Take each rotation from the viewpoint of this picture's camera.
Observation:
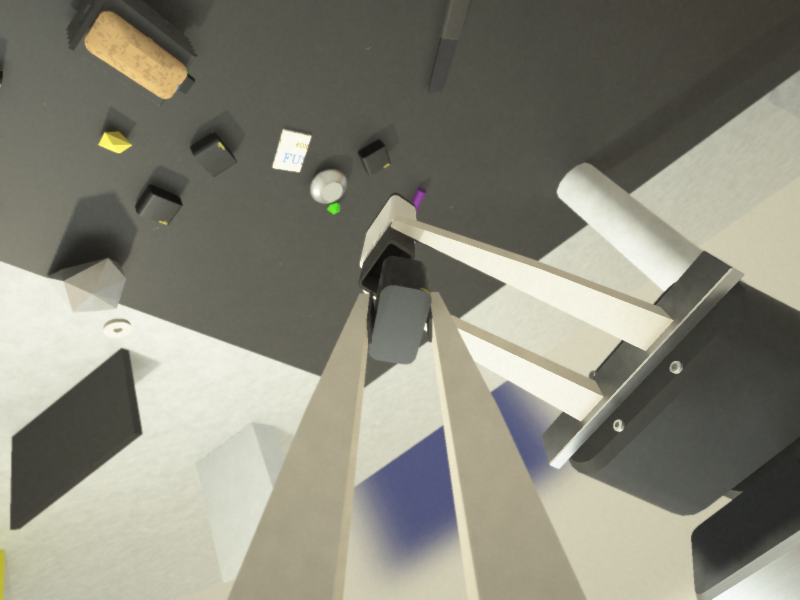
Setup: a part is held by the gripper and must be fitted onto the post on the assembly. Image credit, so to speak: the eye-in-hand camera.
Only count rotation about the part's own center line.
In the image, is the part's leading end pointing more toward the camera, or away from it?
Away
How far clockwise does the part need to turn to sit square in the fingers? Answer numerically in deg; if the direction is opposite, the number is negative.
-13
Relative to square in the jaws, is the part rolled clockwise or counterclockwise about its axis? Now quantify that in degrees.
13° clockwise
